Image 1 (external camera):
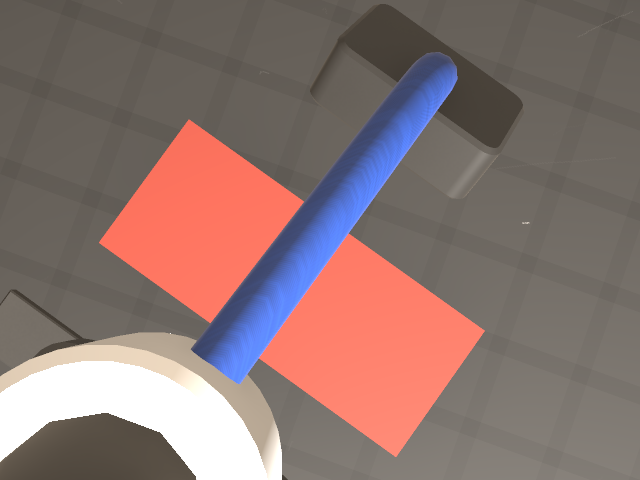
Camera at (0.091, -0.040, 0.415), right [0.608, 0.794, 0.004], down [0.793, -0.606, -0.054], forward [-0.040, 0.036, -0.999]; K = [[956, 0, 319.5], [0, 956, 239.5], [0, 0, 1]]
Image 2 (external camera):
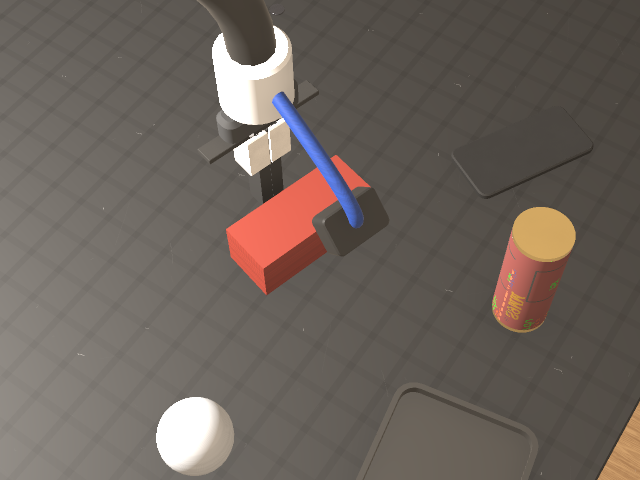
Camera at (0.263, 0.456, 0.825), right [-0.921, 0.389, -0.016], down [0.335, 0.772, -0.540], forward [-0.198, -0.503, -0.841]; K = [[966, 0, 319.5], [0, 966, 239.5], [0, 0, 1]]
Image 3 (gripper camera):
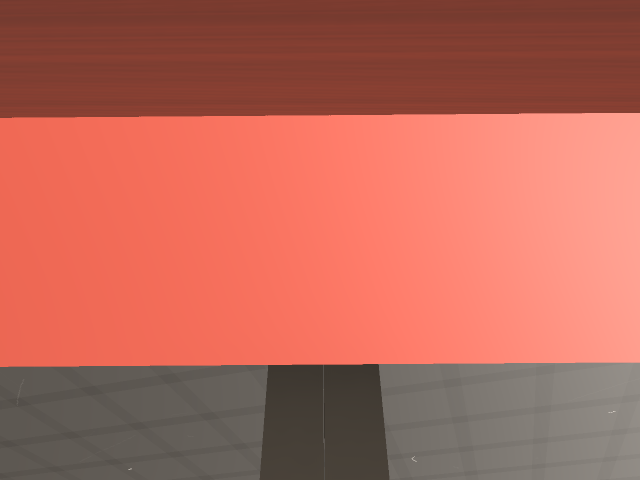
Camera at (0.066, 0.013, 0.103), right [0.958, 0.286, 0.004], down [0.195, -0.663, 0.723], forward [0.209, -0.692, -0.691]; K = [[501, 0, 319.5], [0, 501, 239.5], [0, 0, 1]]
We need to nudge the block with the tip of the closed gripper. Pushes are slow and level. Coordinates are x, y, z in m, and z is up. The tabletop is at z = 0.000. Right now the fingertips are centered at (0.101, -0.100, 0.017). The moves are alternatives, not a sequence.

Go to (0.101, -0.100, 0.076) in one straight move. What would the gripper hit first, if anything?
Nothing

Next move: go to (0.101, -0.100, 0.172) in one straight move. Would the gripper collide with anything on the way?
No.

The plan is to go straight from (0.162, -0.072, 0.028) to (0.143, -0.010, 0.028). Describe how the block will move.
It slides, and turns counterclockwise by about 35° (seen from above).

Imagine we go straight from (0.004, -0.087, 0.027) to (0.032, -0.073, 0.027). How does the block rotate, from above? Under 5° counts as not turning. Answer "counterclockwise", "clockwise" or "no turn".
no turn

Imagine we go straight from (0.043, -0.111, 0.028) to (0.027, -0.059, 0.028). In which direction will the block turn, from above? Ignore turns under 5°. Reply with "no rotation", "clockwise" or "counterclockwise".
clockwise

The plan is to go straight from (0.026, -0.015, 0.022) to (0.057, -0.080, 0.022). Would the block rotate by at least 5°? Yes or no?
Yes

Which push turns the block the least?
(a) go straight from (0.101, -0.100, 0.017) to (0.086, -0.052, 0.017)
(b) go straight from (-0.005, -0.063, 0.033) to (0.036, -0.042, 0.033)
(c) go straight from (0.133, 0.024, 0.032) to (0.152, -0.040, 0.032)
(a)

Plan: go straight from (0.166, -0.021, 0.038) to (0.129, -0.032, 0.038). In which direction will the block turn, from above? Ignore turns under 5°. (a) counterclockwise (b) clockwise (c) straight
c

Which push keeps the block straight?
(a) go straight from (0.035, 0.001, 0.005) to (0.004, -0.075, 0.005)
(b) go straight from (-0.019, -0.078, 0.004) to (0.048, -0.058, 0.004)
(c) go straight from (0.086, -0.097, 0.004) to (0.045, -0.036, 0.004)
(b)

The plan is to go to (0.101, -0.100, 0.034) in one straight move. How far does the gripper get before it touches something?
All the way
